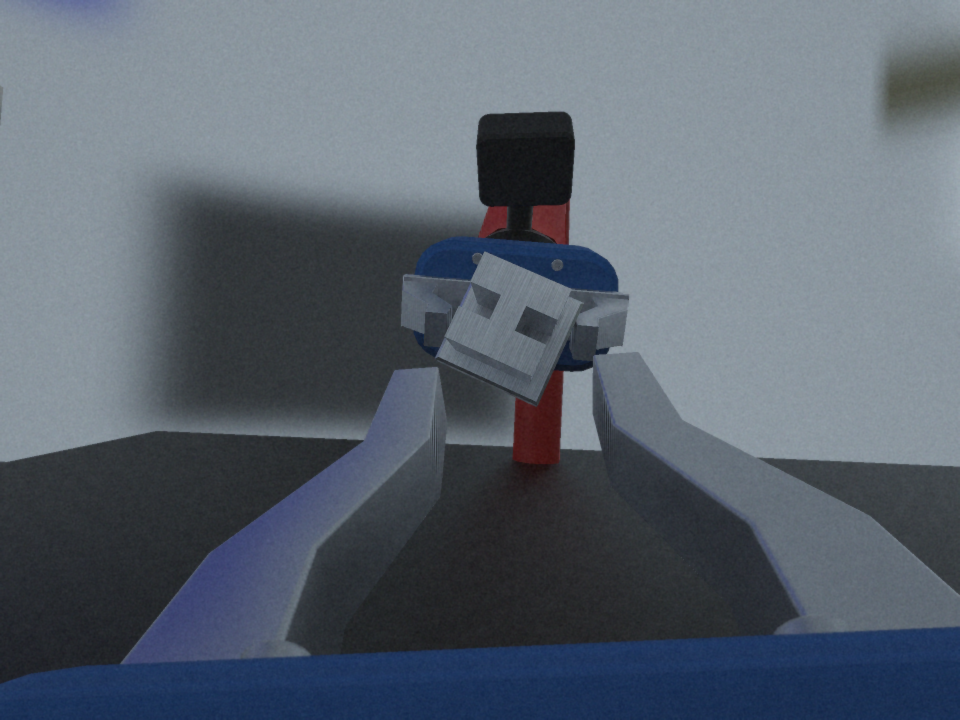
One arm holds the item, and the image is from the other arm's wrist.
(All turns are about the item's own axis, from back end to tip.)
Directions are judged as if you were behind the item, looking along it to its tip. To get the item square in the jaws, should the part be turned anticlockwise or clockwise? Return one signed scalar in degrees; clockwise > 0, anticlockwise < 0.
19.4

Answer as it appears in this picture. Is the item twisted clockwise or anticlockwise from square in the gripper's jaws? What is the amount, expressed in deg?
19.4° clockwise

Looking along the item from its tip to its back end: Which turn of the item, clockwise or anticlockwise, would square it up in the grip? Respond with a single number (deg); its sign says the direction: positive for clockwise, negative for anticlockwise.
-19.4

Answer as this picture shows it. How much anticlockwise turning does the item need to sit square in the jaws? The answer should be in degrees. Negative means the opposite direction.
19.4
